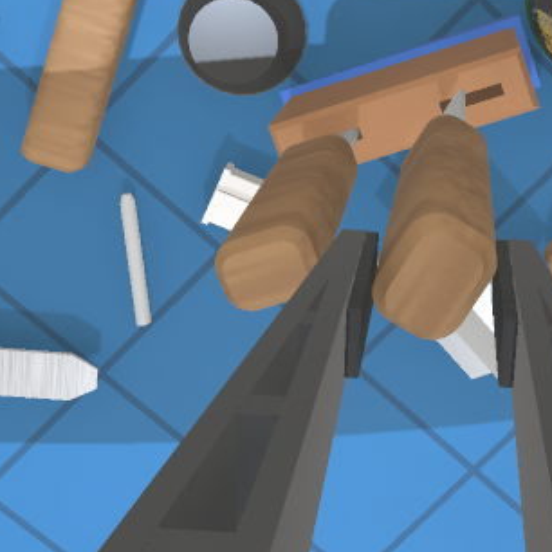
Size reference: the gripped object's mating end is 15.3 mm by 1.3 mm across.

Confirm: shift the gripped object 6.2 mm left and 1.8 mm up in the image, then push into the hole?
Not yet. That move goes the wrong way. Turn the gripped object 40° clockwise, as seen from its back end. Shift the gripped object 6.2 mm right and 1.8 mm up in the image. Then guide it straight in.

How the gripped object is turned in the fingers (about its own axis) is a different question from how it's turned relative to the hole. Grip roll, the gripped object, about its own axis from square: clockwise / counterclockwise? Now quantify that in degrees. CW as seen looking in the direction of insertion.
clockwise, 29°
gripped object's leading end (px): x=448, y=107
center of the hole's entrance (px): x=471, y=98
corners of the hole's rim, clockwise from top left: x=438, y=102, x=500, y=82, x=504, y=94, x=442, y=114
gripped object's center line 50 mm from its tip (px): x=443, y=165
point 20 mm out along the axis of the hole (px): x=472, y=119

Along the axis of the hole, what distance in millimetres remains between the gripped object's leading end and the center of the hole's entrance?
Unclear from nearly end-on: about 0 to 18 mm. A side view would settle it.
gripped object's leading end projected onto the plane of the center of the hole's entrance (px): x=448, y=104
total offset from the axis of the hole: 6.4 mm
